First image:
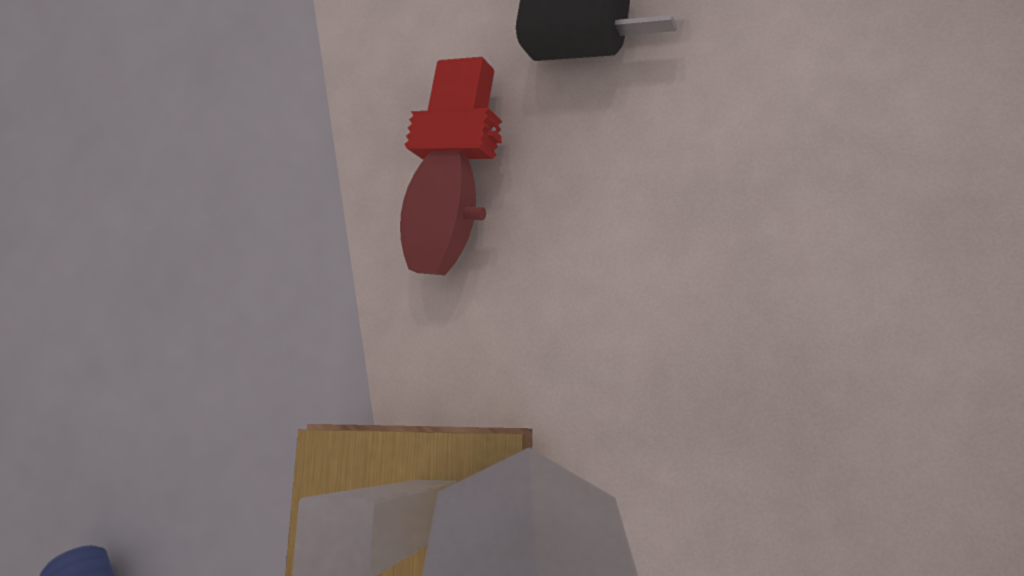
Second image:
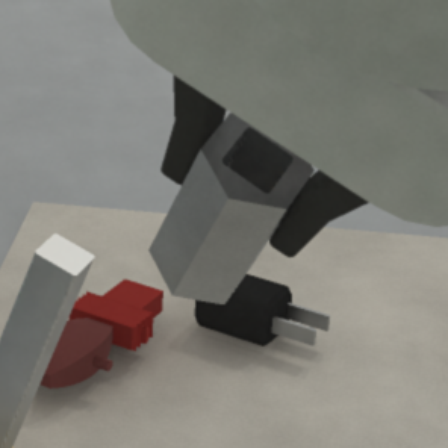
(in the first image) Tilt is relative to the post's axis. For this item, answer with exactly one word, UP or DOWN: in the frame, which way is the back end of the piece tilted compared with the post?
DOWN
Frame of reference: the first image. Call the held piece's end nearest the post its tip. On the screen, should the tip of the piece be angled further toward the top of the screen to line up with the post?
No
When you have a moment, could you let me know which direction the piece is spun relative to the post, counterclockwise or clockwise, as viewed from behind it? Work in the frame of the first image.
Clockwise
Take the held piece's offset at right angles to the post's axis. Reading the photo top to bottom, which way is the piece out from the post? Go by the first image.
Toward the top
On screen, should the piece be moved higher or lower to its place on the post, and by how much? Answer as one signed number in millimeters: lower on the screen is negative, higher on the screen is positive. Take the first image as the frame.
-2.2 mm
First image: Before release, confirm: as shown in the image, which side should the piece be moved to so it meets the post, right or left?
Left
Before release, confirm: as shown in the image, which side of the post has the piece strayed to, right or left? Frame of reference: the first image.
Right
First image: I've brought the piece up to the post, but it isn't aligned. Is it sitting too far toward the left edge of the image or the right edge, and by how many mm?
The right edge, 32.4 mm
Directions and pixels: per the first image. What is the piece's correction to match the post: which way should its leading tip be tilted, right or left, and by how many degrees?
Right, 5 degrees
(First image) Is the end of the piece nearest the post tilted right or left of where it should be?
left
